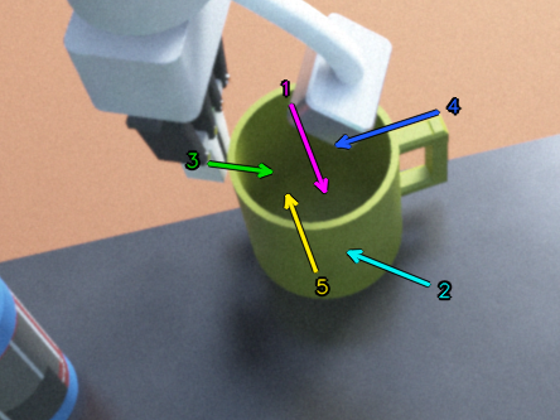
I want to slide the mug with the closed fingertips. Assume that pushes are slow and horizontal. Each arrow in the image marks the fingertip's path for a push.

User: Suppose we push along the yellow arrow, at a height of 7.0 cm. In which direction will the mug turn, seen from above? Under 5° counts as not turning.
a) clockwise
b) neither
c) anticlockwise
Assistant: a
